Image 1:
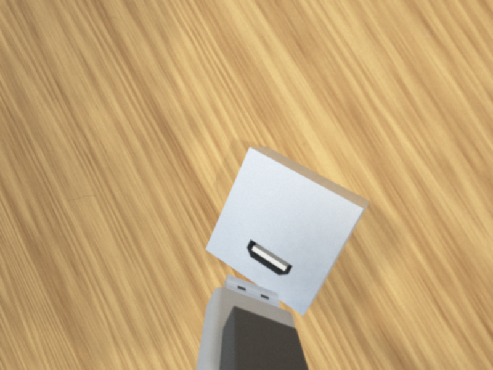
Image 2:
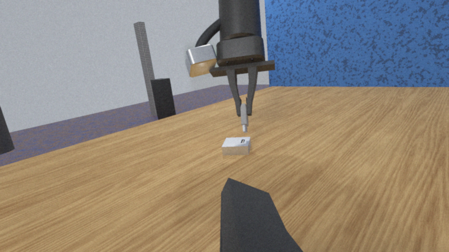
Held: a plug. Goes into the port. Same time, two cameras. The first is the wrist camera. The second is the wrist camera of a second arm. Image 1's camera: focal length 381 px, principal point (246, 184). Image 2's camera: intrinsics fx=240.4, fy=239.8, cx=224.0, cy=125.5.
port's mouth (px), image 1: (267, 259)
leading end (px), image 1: (249, 290)
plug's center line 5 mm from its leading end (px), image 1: (249, 301)
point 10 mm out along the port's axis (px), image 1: (253, 270)
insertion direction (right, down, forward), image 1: [0.43, -0.11, 0.90]
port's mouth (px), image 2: (242, 141)
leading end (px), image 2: (245, 132)
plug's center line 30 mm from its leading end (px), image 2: (244, 110)
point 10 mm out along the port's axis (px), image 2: (242, 134)
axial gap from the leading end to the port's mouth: 12.2 mm
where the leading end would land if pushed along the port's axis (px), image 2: (246, 140)
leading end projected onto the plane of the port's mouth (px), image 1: (267, 274)

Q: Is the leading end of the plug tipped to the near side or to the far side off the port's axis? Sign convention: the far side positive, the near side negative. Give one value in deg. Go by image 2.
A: -27

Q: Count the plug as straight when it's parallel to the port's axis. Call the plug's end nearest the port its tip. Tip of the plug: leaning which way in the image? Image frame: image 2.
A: Left

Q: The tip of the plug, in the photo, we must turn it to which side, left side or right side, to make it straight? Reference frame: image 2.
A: right

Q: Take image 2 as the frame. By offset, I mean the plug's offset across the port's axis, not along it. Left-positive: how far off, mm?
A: -4.5 mm

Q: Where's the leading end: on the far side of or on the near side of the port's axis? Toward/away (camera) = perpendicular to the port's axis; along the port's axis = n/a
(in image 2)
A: far side

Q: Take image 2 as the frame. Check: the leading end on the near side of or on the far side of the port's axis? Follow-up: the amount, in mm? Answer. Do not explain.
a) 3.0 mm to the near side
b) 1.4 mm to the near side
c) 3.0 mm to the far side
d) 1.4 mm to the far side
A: d
